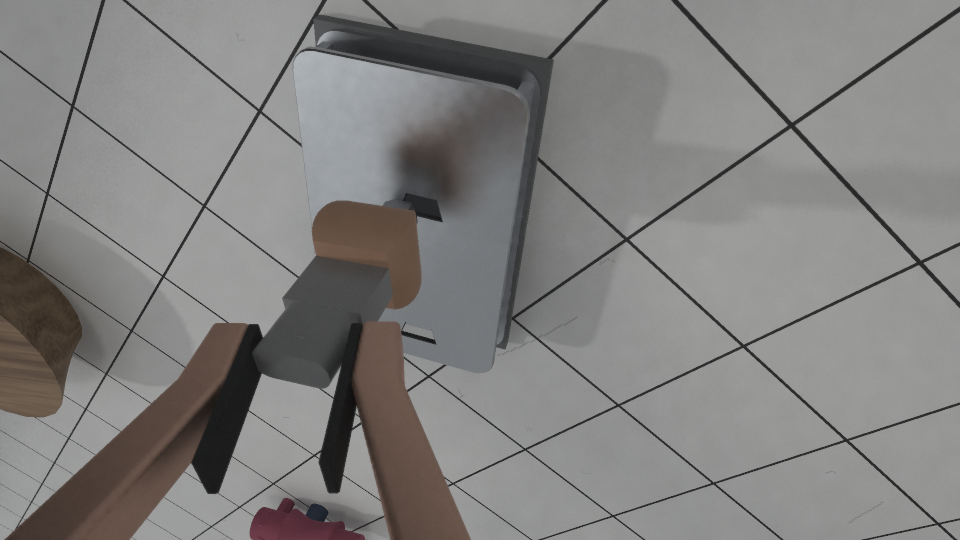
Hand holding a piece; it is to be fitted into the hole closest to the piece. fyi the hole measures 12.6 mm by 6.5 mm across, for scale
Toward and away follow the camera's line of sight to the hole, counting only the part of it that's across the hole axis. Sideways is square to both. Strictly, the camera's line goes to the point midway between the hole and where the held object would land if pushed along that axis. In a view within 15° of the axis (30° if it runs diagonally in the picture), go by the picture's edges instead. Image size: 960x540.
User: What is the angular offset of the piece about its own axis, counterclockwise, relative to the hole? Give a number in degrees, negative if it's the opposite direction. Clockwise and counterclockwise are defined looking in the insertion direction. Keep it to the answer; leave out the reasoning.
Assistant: 6
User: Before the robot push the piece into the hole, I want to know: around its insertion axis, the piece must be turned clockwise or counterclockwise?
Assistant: Clockwise
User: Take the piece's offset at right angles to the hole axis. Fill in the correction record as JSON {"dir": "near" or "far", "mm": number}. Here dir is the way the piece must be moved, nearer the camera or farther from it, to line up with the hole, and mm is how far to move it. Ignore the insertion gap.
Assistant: {"dir": "near", "mm": 3.4}
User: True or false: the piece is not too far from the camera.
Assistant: False
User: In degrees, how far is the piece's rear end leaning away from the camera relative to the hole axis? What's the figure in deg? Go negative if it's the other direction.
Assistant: 0
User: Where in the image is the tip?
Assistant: (402, 206)
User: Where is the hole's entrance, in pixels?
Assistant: (420, 206)
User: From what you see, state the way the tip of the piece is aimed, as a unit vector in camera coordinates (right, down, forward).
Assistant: [0.28, -0.62, 0.74]
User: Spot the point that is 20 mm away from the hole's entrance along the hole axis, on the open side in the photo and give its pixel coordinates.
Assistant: (393, 249)
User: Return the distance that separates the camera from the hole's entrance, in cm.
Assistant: 17.6 cm
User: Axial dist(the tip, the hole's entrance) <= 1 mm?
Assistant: Yes
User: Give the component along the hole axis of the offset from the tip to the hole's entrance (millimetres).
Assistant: 0.2 mm
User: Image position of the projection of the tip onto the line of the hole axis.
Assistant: (420, 207)
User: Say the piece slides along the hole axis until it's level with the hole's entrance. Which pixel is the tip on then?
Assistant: (402, 206)
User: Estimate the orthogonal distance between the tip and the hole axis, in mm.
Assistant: 5.5 mm
